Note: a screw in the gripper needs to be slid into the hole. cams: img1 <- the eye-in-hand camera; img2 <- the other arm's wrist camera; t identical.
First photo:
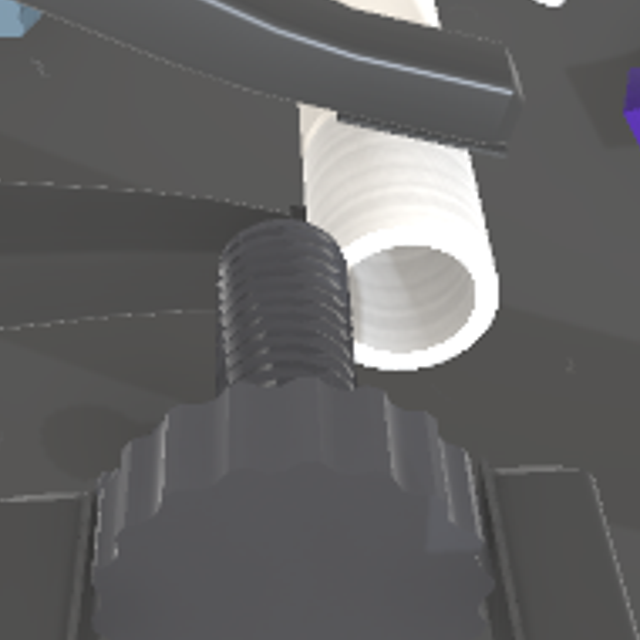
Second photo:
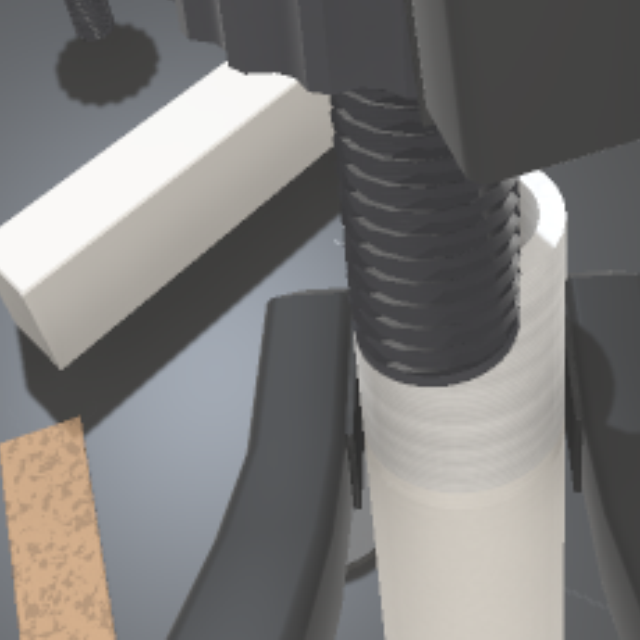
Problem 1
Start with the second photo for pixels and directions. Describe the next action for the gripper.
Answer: Move the screw 1.7 mm right and 12.5 mm to the far side. Then slide it straight in.
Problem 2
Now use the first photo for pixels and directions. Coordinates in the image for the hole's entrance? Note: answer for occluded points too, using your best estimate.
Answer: (406, 300)
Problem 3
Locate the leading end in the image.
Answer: (282, 266)
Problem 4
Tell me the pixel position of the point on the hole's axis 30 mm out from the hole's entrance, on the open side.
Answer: (443, 556)
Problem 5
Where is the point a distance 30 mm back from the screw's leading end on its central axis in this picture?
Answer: (291, 523)
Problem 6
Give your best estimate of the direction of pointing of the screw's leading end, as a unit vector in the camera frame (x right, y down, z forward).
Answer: [-0.07, -0.53, 0.84]
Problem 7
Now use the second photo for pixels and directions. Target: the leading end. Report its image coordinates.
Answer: (437, 327)
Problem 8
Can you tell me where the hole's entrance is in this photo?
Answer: (454, 214)
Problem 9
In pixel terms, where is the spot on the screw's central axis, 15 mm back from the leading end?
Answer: (427, 155)
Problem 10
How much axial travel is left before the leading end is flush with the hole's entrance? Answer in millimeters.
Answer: 0.2 mm
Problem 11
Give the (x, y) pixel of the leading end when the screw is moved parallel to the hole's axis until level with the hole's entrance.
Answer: (437, 329)
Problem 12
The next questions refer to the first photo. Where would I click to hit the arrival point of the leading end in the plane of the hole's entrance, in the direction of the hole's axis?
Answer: (282, 264)
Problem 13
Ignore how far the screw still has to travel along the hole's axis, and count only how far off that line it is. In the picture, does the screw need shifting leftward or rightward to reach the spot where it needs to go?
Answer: It needs shifting rightward.
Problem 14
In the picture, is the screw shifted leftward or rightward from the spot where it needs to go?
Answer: It's shifted leftward.
